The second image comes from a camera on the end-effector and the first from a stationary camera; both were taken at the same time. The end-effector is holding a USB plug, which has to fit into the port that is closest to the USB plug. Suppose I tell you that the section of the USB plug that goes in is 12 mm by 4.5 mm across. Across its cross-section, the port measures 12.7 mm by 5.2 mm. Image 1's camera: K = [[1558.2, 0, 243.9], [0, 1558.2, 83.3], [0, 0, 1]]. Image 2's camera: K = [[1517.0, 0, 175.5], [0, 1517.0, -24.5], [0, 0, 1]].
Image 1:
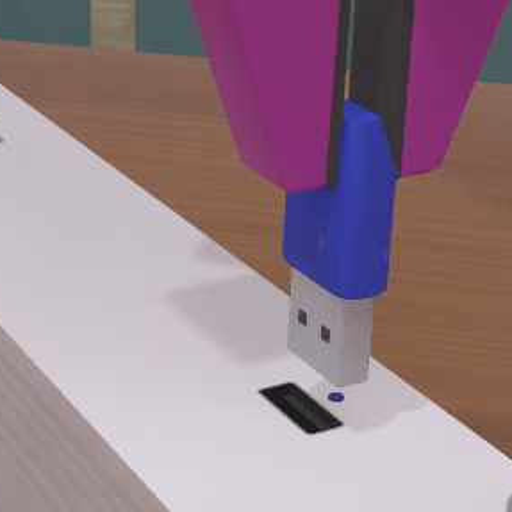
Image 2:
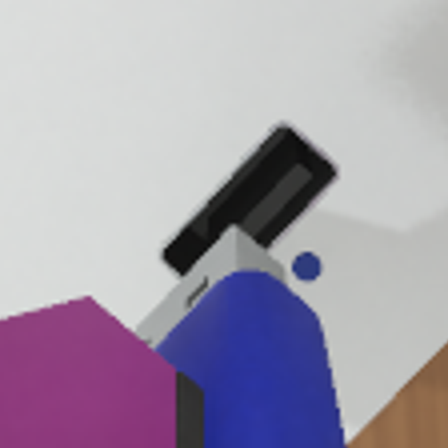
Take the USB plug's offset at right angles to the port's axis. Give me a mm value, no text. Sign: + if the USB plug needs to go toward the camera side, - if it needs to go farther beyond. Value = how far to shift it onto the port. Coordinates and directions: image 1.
-4.2
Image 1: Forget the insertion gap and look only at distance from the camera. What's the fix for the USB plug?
Move it away from the camera.
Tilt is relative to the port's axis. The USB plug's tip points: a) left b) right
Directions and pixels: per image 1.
a
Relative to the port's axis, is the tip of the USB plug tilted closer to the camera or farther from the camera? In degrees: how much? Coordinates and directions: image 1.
1 degree closer
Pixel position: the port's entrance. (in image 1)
(300,407)
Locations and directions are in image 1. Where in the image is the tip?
(326,365)
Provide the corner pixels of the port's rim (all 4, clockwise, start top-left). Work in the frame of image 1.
(257,391), (292,382), (344,425), (309,435)
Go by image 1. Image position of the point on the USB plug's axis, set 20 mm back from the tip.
(337,212)
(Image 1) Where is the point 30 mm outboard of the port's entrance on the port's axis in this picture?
(307,187)
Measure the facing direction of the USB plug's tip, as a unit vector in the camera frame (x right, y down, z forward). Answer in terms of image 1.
[-0.05, 0.96, 0.27]
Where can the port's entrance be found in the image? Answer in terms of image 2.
(248,214)
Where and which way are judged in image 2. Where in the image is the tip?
(196,313)
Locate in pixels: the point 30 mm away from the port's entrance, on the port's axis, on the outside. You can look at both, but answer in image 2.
(246,388)
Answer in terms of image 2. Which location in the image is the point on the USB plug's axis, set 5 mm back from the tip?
(196,344)
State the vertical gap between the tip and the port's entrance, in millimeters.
8.3
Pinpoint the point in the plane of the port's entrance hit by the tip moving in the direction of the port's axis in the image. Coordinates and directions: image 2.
(200,271)
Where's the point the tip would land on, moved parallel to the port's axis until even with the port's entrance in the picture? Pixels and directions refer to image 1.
(324,425)
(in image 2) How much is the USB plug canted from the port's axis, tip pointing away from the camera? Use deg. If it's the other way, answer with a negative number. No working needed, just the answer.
-1
